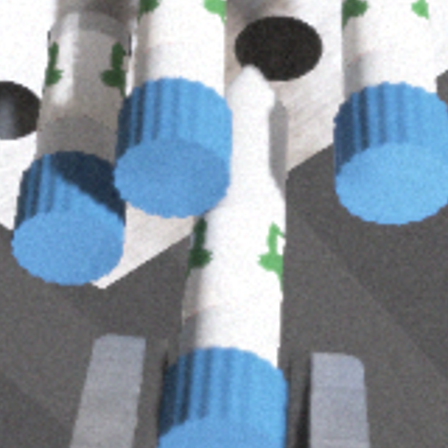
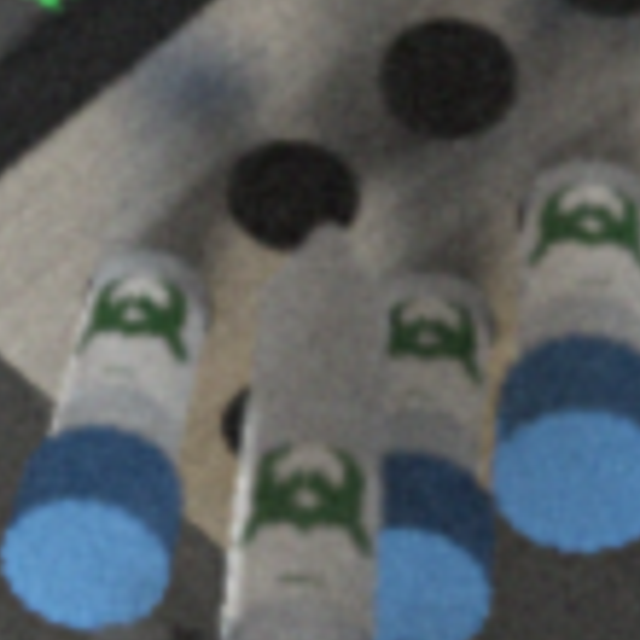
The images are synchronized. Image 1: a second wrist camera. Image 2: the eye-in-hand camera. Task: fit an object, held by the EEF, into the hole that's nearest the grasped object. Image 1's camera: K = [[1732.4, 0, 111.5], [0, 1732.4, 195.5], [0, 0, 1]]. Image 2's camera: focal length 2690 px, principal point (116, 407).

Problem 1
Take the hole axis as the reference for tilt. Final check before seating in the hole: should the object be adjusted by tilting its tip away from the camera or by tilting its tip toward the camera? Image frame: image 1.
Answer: It should be adjusted by tilting its tip 5.0° toward the camera.
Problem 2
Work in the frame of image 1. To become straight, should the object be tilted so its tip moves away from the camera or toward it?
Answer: It should be tilted so its tip moves toward the camera.
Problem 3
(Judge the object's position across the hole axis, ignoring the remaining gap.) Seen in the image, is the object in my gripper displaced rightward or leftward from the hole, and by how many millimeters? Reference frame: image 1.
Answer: Leftward, 3 mm
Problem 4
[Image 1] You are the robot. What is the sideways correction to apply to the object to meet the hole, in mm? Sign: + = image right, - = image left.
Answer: +3 mm
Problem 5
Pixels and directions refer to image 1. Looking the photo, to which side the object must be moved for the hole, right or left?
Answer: Right
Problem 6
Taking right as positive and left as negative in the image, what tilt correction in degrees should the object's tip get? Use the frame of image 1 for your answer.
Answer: -2.1°
